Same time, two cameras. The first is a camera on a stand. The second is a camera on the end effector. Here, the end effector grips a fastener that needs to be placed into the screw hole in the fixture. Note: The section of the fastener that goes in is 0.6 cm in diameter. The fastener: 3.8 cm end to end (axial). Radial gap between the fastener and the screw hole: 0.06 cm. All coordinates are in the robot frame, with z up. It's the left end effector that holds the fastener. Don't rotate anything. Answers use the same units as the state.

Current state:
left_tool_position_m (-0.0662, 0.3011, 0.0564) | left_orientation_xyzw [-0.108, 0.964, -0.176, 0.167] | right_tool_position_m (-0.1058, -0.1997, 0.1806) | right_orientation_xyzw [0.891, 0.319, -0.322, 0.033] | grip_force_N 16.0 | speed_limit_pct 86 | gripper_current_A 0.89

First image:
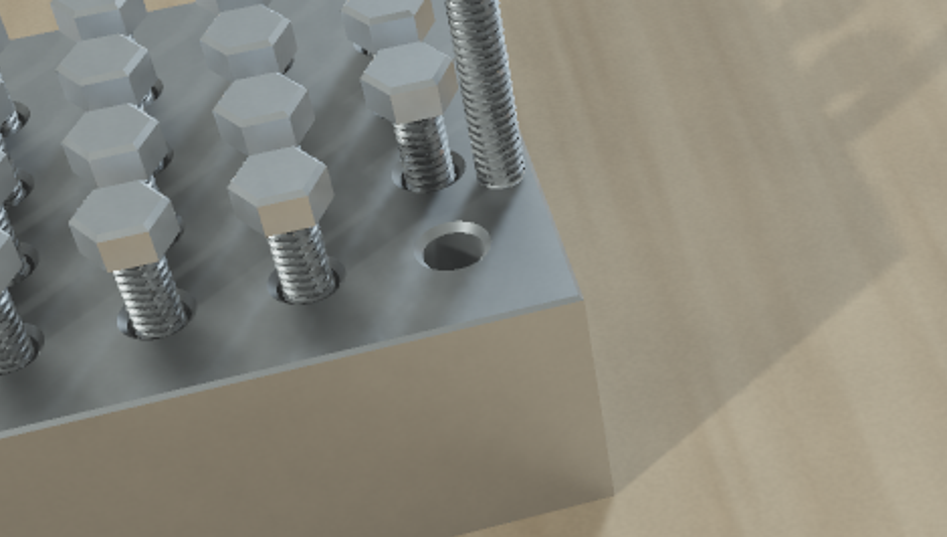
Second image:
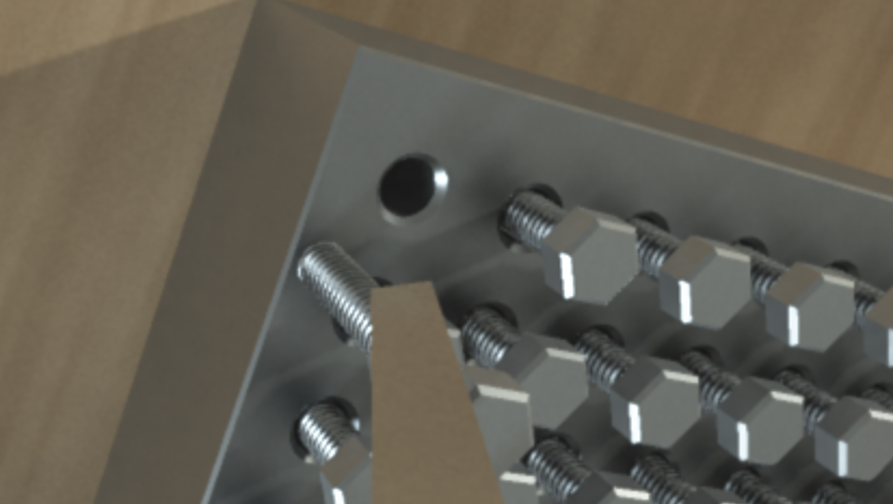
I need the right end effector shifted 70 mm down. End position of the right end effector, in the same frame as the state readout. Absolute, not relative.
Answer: (-0.1058, -0.1997, 0.1106)

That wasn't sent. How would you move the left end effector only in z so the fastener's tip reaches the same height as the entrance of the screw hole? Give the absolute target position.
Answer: (-0.0662, 0.3011, 0.0562)
